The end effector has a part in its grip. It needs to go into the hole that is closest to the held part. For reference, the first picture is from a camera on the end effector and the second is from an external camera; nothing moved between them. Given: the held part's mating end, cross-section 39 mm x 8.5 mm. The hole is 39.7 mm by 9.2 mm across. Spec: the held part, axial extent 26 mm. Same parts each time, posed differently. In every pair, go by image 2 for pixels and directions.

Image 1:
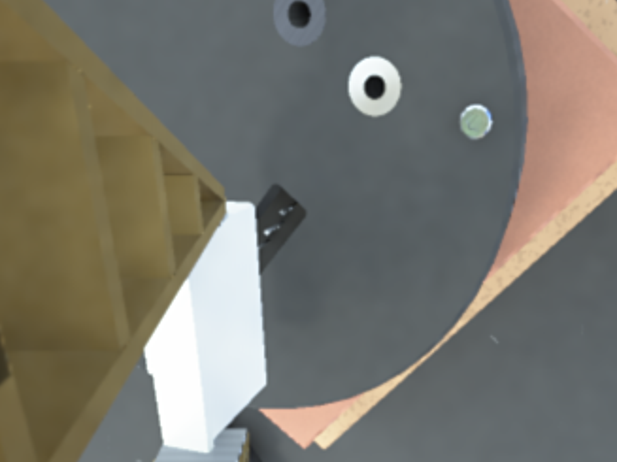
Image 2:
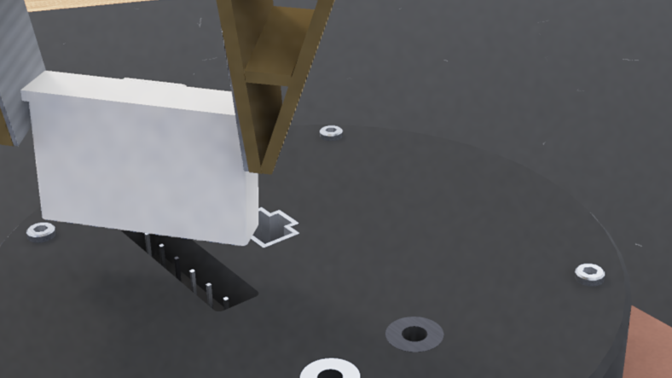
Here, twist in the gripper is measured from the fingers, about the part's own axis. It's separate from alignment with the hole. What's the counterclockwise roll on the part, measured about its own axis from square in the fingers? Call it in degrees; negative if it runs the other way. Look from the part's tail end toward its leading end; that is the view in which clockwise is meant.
0.0
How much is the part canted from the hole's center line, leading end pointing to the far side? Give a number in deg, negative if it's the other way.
1.1
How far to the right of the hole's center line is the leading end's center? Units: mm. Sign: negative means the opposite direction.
-5.3
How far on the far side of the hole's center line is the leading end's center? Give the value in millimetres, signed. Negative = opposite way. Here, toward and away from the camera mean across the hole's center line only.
-3.0
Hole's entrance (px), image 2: (183, 257)
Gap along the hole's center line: 10.4 mm

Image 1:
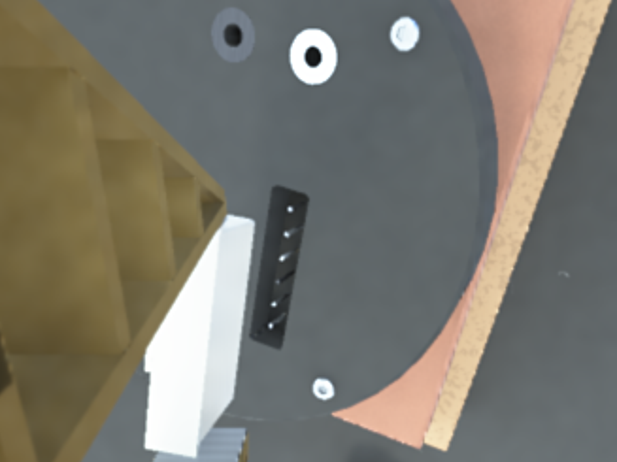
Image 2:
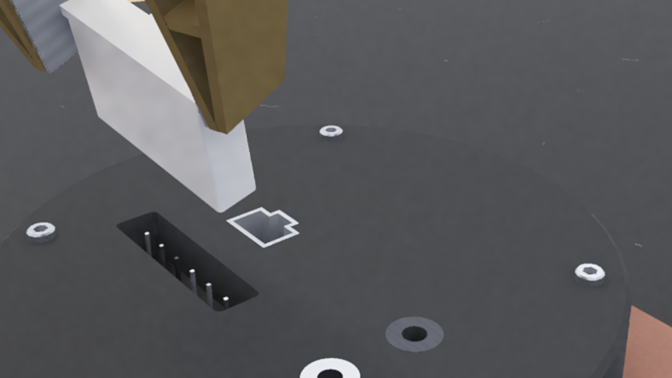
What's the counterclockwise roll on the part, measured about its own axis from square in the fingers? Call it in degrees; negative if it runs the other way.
-9.6
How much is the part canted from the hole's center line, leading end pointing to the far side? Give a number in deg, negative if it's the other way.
15.7
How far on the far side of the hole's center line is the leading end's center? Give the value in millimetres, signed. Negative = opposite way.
3.3
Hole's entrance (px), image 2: (183, 257)
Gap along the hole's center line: 21.2 mm

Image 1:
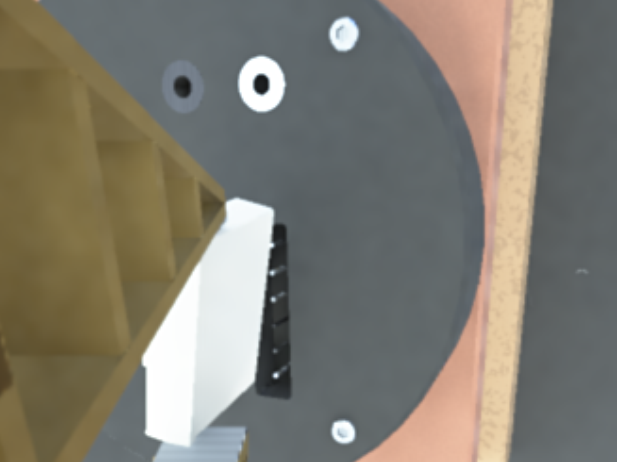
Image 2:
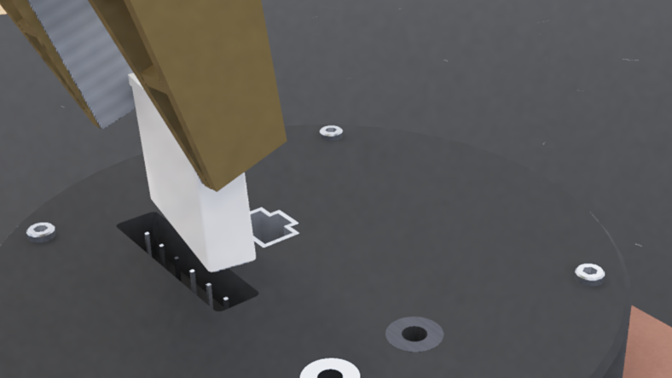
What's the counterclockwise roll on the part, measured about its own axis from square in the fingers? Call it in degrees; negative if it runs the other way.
-10.9
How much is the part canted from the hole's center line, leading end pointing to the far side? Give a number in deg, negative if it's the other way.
-6.4
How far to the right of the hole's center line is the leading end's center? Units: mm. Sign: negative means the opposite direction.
3.5
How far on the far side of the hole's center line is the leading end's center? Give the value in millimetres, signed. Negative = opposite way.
-4.8
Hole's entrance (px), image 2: (183, 257)
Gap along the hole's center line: 9.1 mm

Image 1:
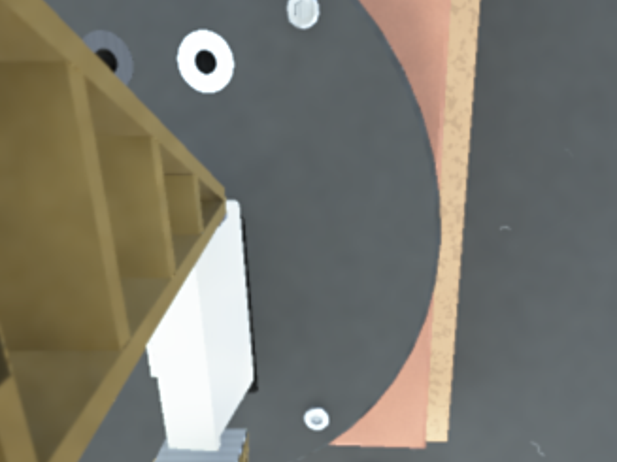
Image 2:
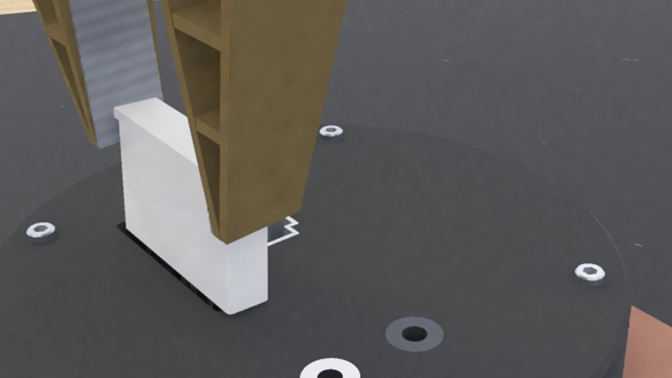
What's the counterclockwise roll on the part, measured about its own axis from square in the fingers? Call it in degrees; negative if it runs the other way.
0.0
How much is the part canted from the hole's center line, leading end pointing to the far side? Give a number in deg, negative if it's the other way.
-1.0
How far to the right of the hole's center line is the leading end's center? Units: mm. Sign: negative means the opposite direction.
1.7
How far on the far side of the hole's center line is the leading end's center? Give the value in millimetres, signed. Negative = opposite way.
-2.8
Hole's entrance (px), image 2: (183, 257)
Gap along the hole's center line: 0.4 mm
